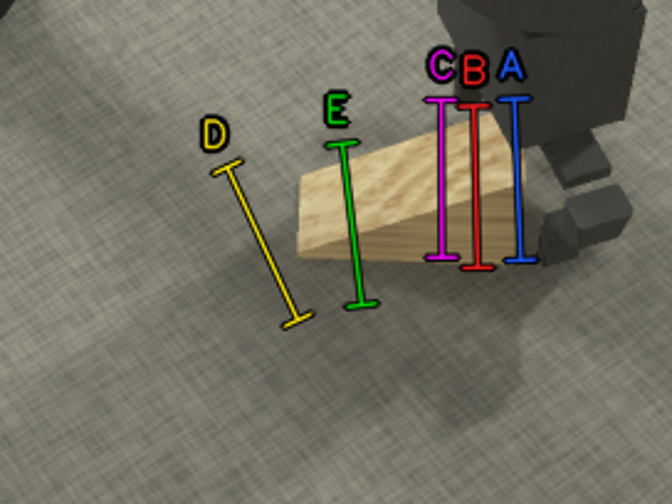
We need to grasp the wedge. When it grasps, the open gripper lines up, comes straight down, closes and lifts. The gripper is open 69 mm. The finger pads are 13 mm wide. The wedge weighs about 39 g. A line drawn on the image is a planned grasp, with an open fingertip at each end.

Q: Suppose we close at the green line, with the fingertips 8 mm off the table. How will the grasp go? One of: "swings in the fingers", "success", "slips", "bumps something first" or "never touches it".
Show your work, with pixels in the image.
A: Open fingertips: [342, 144] and [361, 305]
Way in: clear.
The fingers overlap it by 11 mm from their tips.
Width at the pads: 33 mm
Once gripped, the pads press on it head-on.
Weight: about 39 g
Center of mass: [439, 196], 31 mm horizontally from the middle of where it's gripped
The pads can hold that.
Answer: success
